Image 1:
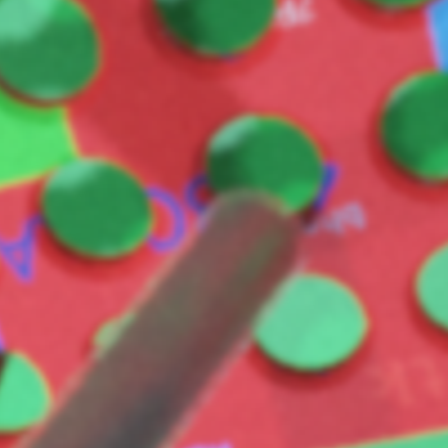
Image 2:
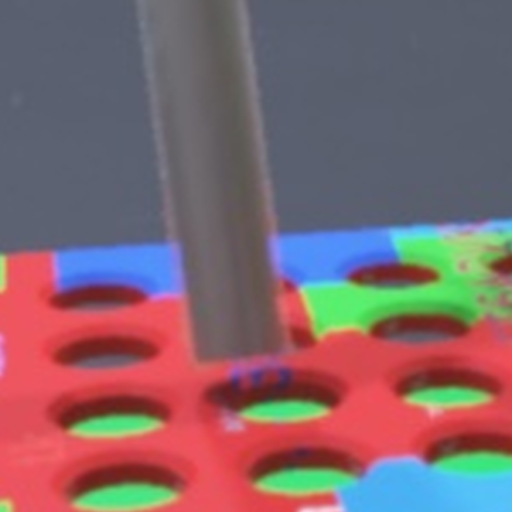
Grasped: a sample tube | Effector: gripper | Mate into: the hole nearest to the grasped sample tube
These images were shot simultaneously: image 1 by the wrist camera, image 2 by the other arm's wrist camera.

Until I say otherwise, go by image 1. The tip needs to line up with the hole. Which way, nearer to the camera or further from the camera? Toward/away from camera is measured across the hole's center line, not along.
nearer
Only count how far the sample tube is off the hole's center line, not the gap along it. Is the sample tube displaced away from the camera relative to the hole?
Yes
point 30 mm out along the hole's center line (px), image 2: [272, 143]
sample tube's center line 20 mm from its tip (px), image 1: [177, 341]
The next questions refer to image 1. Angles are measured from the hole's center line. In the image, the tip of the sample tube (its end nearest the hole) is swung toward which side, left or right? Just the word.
right
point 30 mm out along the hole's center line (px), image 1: [234, 313]
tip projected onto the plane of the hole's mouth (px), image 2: [242, 392]
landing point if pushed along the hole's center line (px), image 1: [263, 219]
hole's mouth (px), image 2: [283, 393]
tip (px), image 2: [240, 365]
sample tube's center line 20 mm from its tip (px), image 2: [217, 192]
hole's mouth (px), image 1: [262, 178]
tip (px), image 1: [260, 233]
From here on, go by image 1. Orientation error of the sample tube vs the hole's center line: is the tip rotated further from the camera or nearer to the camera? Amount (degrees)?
12° nearer
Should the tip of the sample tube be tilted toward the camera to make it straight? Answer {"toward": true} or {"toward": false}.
{"toward": false}
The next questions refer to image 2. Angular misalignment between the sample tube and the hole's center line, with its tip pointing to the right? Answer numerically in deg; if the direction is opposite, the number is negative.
5
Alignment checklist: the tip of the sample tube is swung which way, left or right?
right
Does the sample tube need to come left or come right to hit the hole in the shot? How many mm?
Right, 4.8 mm
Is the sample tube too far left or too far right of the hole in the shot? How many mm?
Left, 4.8 mm
